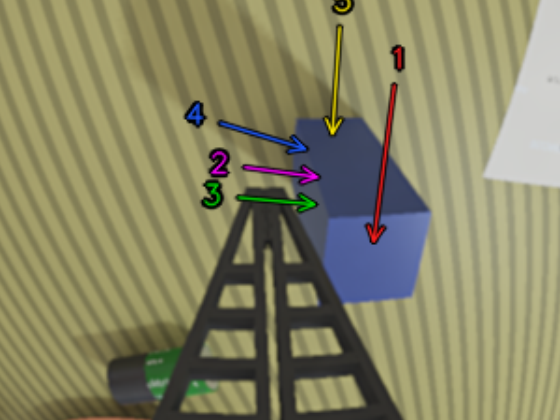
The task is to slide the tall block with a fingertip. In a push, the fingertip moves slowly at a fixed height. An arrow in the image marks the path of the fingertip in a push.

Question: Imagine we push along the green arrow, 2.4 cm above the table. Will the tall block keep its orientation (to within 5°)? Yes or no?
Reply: No
